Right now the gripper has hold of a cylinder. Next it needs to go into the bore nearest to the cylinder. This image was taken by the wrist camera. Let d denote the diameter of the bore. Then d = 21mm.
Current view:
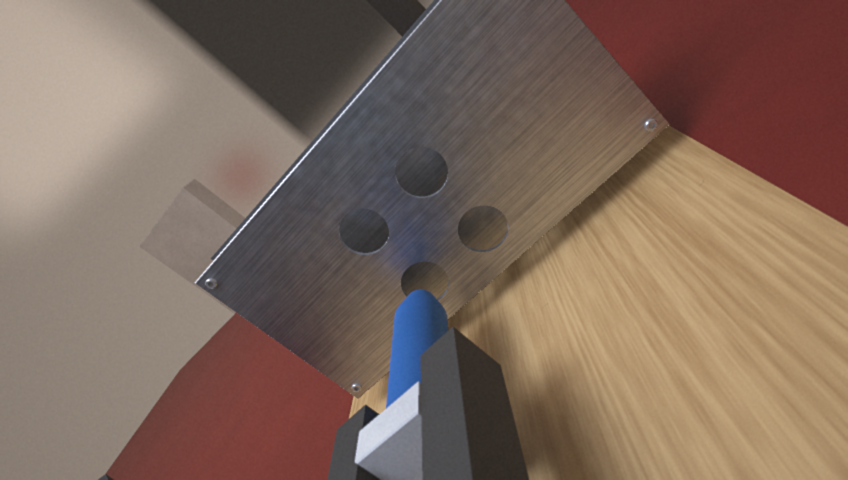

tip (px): [421, 302]
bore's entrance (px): [424, 283]
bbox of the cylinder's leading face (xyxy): [405, 289, 436, 315]
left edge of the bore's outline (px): [400, 283]
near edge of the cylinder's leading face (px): [420, 289]
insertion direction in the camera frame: [0.00, -0.40, 0.91]
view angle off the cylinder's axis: 31°
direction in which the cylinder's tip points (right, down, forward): [0.00, -0.40, 0.91]
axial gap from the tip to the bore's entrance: 13.4 mm
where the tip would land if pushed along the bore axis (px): [421, 287]
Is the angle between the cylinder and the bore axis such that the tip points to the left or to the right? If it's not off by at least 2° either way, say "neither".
neither
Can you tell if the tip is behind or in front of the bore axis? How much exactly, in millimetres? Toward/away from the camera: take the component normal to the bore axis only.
1.9 mm behind
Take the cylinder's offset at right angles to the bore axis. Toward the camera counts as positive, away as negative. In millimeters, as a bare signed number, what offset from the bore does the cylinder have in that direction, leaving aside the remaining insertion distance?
-1.9
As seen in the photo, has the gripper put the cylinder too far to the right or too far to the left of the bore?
It has put it too far to the left.
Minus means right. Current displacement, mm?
1.6 mm
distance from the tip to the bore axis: 2.5 mm
